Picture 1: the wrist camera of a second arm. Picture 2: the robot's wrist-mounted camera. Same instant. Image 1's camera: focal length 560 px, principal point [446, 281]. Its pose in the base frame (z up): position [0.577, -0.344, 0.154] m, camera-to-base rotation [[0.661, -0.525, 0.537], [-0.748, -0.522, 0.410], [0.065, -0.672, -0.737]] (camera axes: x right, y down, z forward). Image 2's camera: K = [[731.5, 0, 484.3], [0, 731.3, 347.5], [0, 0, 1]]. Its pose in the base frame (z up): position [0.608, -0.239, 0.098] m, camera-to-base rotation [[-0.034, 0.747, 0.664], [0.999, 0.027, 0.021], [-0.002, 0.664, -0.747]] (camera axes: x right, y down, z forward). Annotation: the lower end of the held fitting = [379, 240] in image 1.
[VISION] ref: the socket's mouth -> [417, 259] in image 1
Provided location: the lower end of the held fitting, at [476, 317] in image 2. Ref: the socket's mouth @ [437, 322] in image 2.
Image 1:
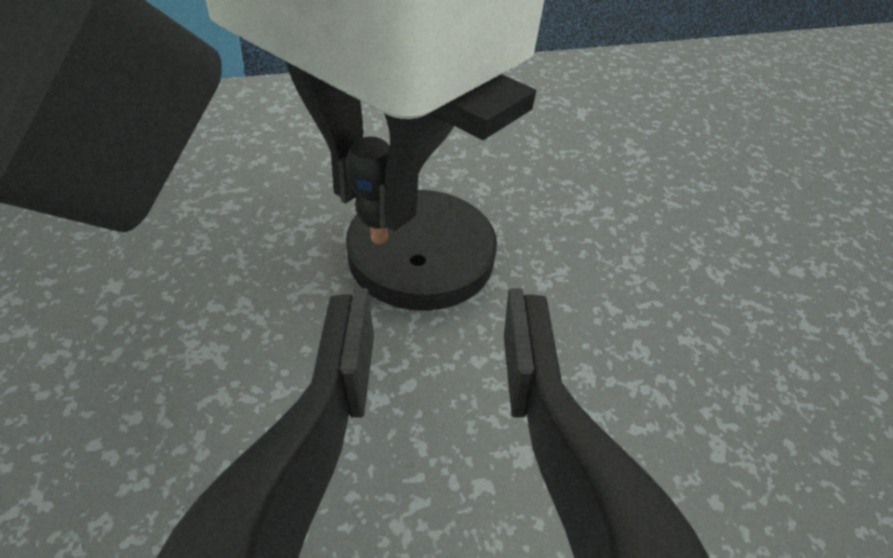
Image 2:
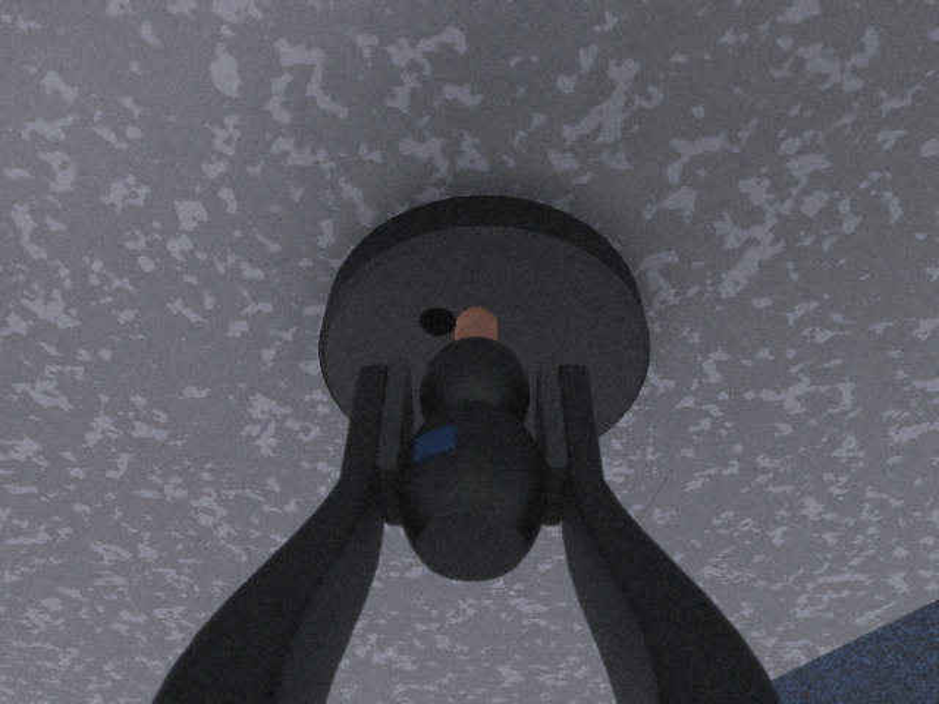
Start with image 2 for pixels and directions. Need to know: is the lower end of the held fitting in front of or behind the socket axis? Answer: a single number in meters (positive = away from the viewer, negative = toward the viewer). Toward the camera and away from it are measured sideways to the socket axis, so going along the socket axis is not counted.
-0.013
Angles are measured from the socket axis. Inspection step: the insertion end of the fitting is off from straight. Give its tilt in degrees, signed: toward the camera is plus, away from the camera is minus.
-4°
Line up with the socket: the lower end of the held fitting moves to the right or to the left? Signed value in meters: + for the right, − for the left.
-0.006
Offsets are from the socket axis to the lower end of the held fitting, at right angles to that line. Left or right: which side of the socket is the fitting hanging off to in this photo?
right
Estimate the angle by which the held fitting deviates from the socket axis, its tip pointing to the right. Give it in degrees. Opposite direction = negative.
+1
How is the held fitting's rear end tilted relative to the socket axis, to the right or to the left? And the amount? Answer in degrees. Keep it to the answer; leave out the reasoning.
1° left
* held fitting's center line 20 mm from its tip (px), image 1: [375, 198]
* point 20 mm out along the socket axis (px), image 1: [419, 220]
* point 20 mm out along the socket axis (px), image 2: [431, 407]
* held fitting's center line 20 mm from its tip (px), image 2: [474, 411]
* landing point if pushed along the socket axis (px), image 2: [477, 259]
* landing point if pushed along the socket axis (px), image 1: [380, 268]
